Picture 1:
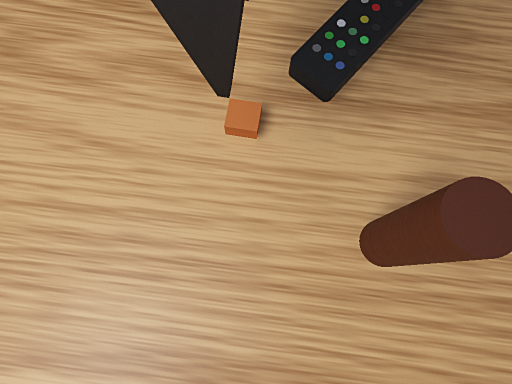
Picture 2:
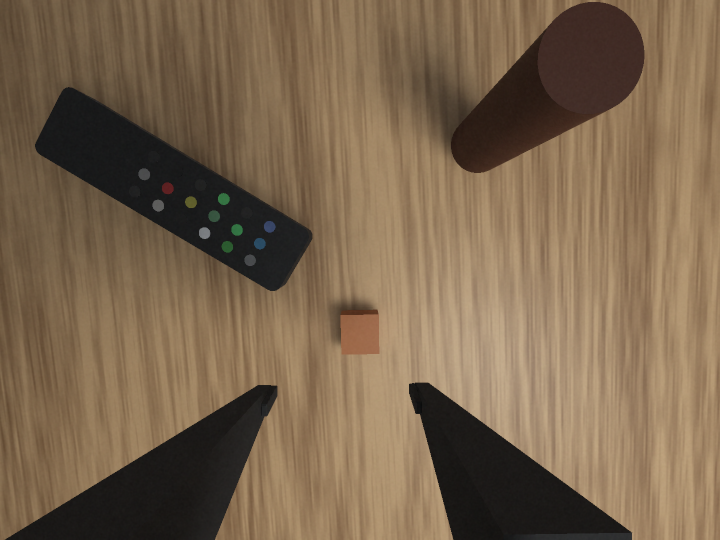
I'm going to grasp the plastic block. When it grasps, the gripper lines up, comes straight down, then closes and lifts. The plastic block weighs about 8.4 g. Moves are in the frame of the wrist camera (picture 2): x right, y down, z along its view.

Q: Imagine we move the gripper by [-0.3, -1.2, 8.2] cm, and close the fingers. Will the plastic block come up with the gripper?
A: Yes.

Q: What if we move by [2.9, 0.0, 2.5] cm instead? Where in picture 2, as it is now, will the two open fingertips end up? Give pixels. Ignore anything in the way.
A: [346, 374] and [459, 372]

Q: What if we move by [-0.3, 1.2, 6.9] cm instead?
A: [298, 373] and [389, 371]
